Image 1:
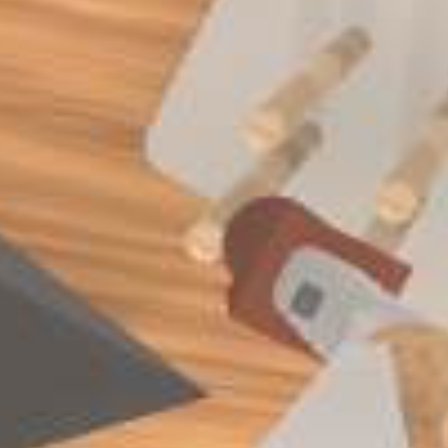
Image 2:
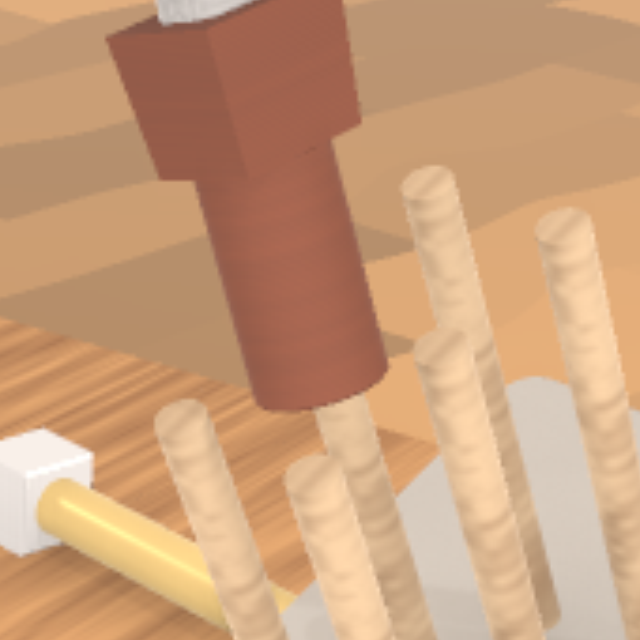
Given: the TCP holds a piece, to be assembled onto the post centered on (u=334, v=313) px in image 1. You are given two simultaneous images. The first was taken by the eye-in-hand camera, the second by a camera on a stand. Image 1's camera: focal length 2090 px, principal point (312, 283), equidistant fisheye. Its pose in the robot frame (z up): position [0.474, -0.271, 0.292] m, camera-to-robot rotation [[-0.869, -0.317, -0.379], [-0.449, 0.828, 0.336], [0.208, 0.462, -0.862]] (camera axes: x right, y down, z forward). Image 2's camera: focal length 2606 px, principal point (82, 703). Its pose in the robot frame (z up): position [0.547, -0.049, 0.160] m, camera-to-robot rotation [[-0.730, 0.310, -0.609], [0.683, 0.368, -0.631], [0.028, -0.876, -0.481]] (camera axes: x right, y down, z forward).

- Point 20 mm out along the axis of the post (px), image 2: (393, 166)
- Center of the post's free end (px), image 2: (441, 347)
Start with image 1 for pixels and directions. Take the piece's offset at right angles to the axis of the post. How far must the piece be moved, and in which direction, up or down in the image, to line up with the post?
8.8 mm down
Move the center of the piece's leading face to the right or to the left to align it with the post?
Right
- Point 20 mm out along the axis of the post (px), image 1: (300, 365)
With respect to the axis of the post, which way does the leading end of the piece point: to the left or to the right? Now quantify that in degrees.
Left, 21°
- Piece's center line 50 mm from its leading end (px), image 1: (352, 319)
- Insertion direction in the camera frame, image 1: [0.19, -0.28, 0.94]
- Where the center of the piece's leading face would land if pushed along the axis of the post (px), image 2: (328, 405)
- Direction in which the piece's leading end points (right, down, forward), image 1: [-0.17, -0.16, 0.97]
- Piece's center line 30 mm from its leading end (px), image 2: (233, 50)
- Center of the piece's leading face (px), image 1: (271, 245)
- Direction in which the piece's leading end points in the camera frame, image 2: [0.28, 0.88, 0.39]
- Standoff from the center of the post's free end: 2.3 mm
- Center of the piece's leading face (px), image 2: (322, 386)
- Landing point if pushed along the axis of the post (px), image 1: (276, 240)
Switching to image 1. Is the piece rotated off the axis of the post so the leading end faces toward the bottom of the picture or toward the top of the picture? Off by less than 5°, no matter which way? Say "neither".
Down
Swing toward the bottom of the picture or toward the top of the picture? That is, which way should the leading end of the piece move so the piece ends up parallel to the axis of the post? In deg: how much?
Up, 7°
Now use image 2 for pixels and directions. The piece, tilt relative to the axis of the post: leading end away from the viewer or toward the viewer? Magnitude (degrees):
Toward, 22°
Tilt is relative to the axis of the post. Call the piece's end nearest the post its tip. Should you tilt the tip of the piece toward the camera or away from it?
away
